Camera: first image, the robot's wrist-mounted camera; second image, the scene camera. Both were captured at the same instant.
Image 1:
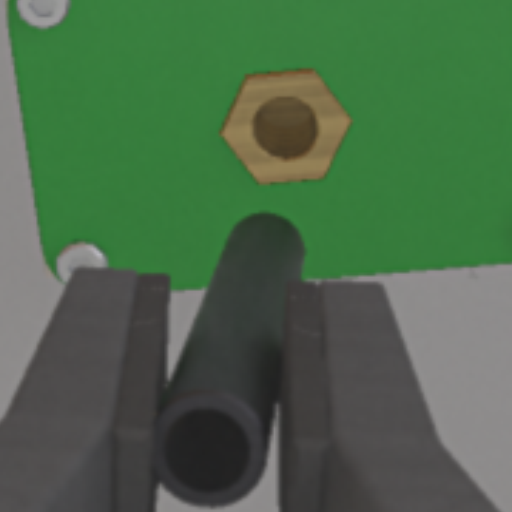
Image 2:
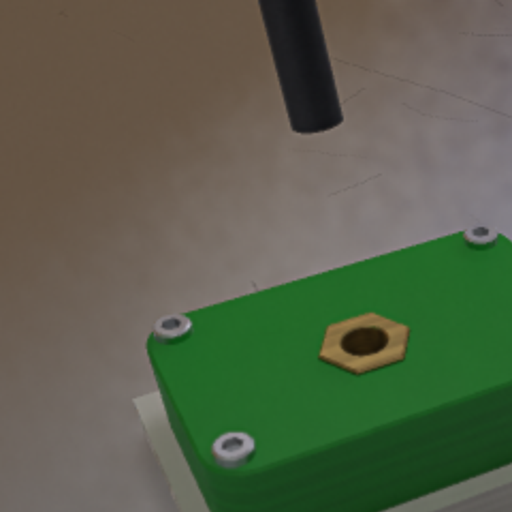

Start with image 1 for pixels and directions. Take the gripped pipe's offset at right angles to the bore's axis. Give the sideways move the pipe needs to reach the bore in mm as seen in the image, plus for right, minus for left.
+1.7 mm
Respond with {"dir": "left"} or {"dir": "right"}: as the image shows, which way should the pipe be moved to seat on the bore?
{"dir": "right"}
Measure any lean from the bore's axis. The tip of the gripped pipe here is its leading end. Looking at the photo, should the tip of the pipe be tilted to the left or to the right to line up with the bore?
To the left.
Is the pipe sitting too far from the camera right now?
No
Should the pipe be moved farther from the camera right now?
Yes
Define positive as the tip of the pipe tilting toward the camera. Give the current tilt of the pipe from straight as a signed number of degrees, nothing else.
-8
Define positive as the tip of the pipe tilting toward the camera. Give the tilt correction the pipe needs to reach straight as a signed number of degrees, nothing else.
8
